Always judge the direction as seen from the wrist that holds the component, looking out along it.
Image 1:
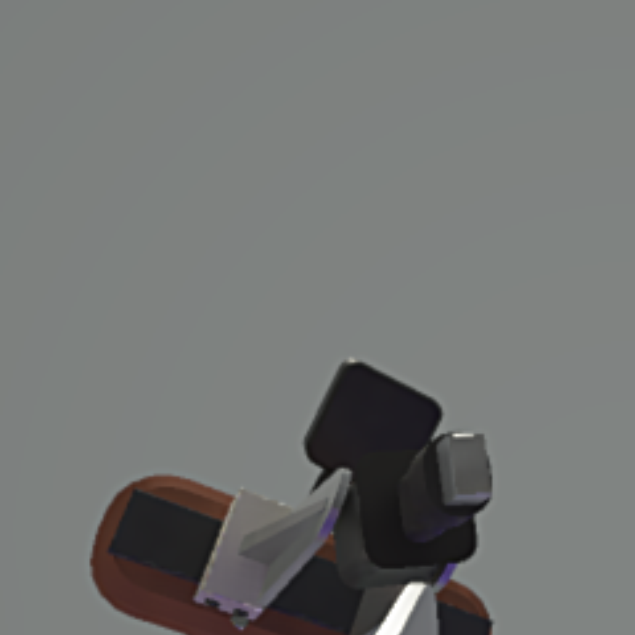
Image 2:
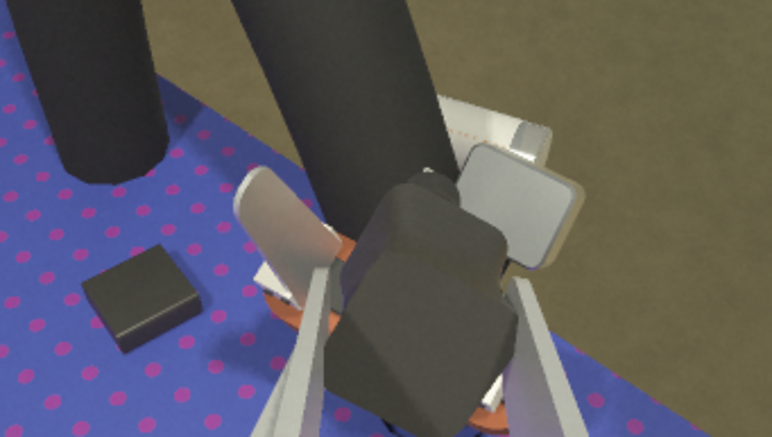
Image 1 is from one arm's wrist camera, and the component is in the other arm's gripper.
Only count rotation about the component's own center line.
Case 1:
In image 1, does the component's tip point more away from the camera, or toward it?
toward
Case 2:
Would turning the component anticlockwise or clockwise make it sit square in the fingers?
anticlockwise
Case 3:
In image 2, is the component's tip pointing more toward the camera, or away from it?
away
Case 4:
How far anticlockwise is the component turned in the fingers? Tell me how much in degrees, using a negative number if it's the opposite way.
-26
